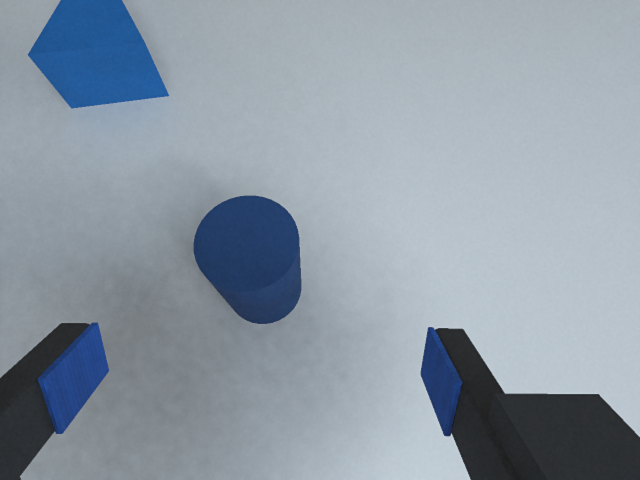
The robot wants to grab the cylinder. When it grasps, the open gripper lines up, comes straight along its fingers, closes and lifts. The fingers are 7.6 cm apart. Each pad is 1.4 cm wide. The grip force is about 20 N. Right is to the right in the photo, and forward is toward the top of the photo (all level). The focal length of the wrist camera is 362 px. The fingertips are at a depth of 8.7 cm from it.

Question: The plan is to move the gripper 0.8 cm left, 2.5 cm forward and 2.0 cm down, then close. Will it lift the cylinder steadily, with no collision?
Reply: Yes

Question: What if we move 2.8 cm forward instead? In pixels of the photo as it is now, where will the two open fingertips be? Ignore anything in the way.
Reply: (129, 237) and (411, 243)

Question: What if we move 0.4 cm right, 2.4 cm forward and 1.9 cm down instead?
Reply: (167, 275) and (409, 279)

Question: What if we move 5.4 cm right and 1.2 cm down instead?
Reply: (328, 353) and (602, 356)

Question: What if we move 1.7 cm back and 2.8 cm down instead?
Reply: (139, 419) and (400, 421)

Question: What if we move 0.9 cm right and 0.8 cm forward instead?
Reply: (151, 314) and (457, 318)

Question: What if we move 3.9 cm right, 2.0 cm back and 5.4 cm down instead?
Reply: (281, 424) and (493, 425)
